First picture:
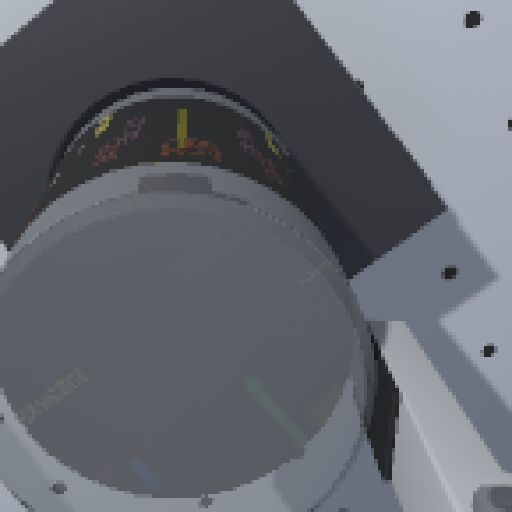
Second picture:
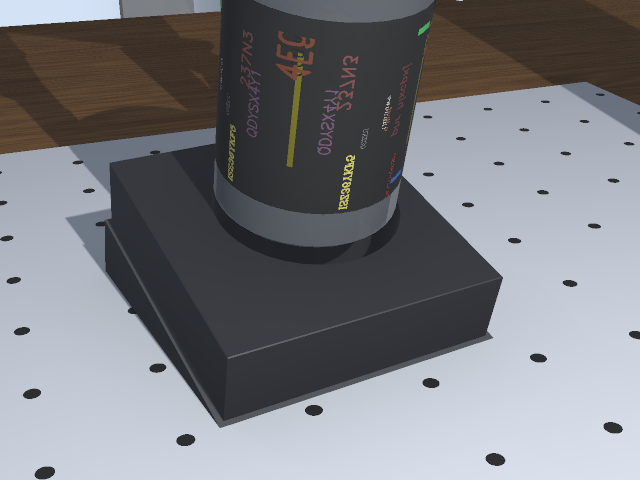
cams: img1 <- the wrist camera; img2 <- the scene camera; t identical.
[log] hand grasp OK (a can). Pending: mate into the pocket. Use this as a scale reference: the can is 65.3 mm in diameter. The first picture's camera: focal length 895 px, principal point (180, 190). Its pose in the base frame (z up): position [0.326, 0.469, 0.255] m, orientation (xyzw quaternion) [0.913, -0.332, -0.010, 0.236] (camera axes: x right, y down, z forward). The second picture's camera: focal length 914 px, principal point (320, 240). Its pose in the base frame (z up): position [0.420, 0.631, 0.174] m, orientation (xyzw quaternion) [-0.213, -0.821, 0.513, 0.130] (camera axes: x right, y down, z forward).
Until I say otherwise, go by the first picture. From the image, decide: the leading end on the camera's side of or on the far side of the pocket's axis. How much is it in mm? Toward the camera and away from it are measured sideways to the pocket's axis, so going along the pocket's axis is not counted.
0 mm
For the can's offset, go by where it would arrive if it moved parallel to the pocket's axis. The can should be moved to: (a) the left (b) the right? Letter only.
a
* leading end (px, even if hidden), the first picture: (176, 208)
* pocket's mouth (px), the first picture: (172, 203)
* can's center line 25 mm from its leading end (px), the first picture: (175, 238)
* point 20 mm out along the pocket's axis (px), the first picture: (171, 226)
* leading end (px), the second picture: (305, 193)
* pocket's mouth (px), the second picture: (306, 203)
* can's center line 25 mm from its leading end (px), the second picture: (312, 133)
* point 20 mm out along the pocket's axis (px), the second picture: (312, 157)
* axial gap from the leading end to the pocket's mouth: 4 mm
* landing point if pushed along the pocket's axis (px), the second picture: (303, 202)
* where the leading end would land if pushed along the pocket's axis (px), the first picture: (176, 203)
